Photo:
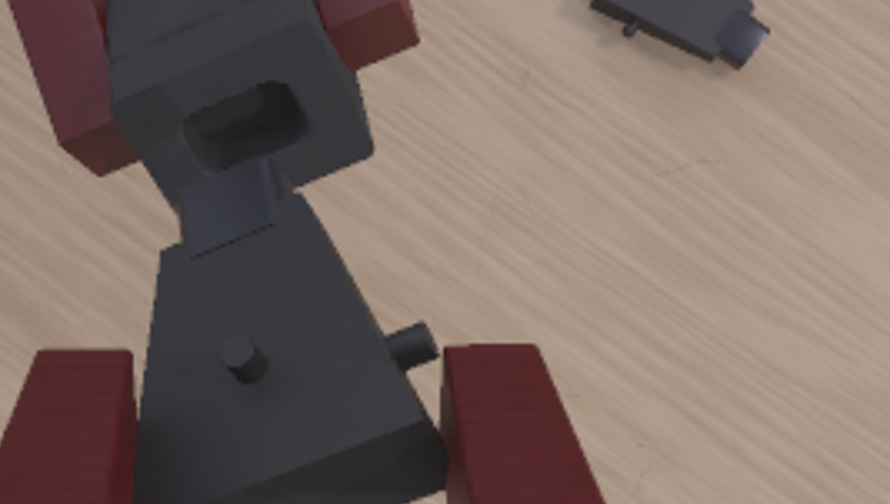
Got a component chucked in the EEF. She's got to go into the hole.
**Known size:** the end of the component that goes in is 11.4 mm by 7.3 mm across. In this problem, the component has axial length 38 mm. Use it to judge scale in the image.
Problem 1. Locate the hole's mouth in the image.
[245, 130]
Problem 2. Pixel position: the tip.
[234, 192]
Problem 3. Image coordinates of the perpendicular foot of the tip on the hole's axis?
[256, 207]
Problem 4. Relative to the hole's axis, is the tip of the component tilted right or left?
Left
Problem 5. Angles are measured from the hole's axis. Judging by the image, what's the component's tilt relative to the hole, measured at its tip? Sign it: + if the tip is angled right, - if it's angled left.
-3°
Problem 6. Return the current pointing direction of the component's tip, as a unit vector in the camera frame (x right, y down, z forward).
[-0.17, -0.79, 0.59]
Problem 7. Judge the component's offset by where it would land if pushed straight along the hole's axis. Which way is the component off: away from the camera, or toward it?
toward
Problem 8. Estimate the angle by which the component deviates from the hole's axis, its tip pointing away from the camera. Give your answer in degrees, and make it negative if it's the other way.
-9
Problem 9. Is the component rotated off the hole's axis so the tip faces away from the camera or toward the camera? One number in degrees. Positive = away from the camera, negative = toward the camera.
-9
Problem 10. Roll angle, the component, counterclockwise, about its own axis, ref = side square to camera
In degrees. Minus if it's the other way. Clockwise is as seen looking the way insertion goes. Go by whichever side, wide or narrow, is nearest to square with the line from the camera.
17
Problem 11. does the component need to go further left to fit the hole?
no
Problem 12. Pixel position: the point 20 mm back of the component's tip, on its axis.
[264, 345]
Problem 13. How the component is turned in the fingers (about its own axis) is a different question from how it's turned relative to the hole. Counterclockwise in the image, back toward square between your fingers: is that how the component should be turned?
No
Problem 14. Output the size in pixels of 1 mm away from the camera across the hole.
7.6
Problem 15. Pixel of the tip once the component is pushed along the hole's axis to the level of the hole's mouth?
[224, 116]
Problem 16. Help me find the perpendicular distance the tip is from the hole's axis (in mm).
3.1
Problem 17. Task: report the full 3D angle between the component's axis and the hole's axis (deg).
10
